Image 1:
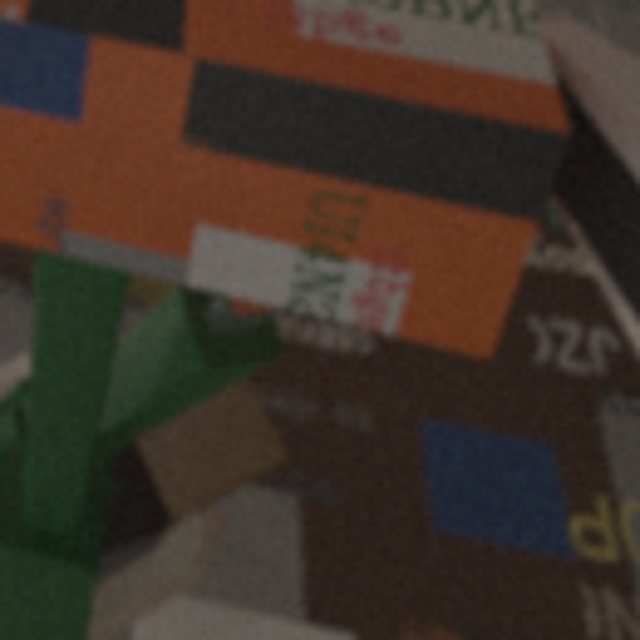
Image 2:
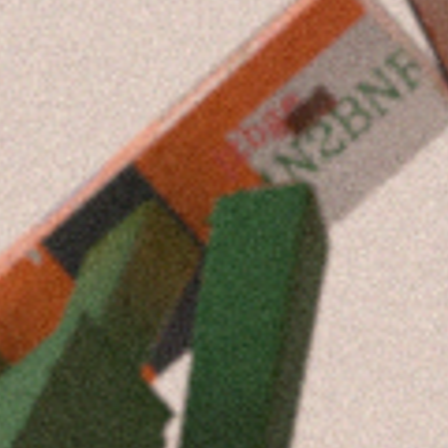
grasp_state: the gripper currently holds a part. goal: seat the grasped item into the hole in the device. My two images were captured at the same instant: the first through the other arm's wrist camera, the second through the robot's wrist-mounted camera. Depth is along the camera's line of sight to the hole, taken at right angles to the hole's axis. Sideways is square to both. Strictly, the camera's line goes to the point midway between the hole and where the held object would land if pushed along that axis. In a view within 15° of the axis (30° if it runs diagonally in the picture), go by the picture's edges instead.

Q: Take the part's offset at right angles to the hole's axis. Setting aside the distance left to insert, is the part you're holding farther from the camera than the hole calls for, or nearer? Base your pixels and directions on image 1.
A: Farther

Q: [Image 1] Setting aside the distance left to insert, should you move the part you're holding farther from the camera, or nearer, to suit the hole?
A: Nearer

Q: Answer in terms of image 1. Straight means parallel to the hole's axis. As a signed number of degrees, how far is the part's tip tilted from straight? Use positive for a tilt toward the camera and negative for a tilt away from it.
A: +9°

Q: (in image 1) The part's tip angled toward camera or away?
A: toward

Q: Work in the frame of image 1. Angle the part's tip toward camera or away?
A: away

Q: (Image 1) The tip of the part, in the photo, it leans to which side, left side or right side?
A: right

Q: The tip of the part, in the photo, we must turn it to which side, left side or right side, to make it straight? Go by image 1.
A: left

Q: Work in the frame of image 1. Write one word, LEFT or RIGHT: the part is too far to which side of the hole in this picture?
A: LEFT

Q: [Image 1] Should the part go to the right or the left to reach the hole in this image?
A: The right
